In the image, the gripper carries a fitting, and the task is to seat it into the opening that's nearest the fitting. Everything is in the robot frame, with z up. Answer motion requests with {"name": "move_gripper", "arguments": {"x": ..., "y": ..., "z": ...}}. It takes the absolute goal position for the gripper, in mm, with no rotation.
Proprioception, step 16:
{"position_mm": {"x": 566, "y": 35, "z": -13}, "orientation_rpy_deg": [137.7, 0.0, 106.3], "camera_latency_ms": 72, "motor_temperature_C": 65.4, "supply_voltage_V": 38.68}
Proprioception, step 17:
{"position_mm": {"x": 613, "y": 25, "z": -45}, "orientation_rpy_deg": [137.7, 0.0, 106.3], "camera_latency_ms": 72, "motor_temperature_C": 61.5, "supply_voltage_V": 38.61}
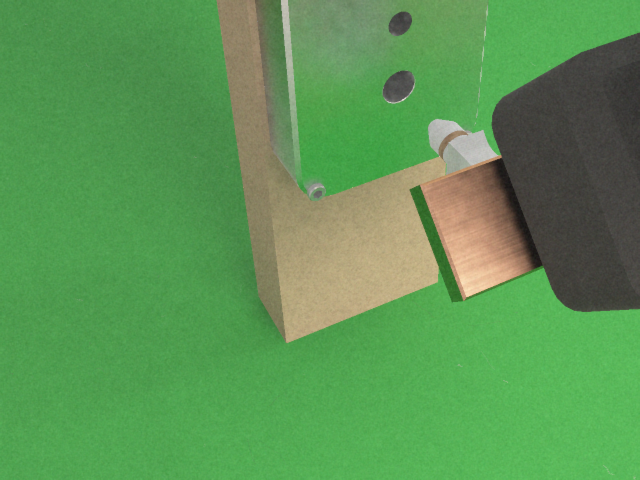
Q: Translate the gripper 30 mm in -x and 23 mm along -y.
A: {"name": "move_gripper", "arguments": {"x": 583, "y": 2, "z": -45}}
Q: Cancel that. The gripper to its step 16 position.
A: {"name": "move_gripper", "arguments": {"x": 566, "y": 35, "z": -13}}
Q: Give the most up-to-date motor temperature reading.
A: 61.5 C
